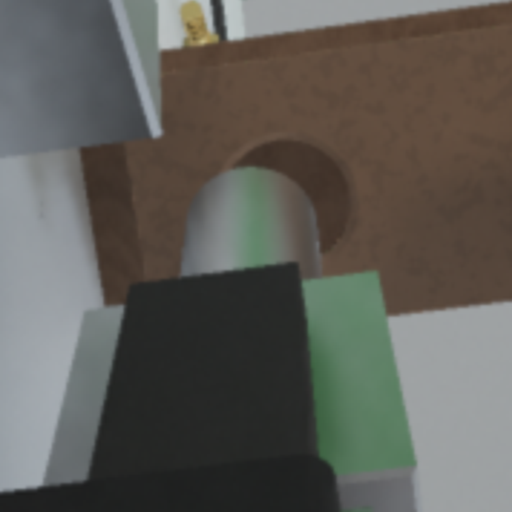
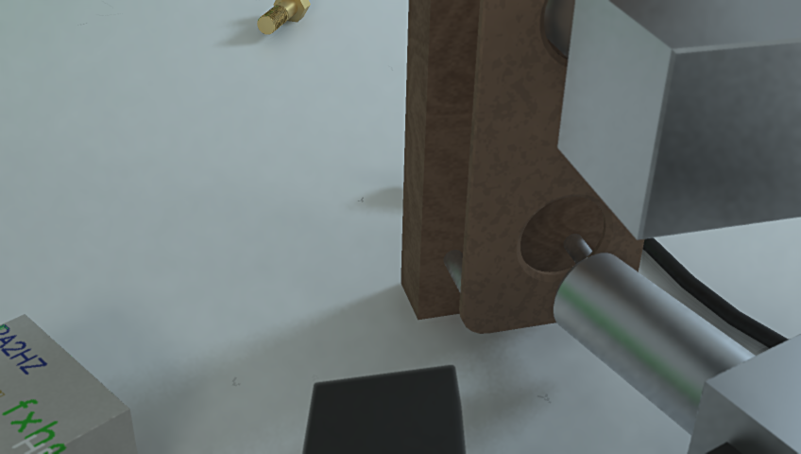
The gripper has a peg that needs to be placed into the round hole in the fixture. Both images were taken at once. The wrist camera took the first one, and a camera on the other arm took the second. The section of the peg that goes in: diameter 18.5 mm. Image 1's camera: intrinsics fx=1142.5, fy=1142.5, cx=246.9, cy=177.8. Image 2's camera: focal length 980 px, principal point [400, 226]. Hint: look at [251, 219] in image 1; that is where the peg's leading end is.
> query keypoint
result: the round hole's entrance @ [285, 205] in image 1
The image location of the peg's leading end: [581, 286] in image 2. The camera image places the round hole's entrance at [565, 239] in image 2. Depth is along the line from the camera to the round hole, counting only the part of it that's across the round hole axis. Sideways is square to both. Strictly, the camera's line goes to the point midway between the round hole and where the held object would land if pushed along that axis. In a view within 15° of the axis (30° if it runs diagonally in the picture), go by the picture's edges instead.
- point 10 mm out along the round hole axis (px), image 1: [285, 216]
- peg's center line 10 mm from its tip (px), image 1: [251, 253]
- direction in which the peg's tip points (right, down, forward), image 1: [0.00, -0.43, 0.91]
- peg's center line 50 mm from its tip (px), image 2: [773, 434]
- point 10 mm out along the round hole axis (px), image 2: [584, 265]
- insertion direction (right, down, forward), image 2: [-0.26, -0.52, 0.81]
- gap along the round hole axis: 10.9 mm
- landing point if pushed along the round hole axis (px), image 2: [561, 258]
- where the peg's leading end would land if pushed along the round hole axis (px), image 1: [253, 207]

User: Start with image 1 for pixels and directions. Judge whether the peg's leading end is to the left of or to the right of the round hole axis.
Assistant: left

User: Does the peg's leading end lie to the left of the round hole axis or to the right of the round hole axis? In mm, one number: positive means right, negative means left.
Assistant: -4.9

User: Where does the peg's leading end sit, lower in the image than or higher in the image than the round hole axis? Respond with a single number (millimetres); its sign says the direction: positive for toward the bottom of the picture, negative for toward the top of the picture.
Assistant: 0.3

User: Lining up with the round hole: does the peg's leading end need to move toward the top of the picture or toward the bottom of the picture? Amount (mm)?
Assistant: up, 0.3 mm

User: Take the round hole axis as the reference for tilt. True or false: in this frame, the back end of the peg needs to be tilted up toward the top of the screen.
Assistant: True

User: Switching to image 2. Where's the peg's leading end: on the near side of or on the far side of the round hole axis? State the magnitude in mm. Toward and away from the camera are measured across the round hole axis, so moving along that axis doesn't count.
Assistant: far side, 3.8 mm

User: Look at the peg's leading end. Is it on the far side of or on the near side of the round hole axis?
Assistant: far side

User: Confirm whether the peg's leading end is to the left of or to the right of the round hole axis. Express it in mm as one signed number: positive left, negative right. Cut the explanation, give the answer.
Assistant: 3.1

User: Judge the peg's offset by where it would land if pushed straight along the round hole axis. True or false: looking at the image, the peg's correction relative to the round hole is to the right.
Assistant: True
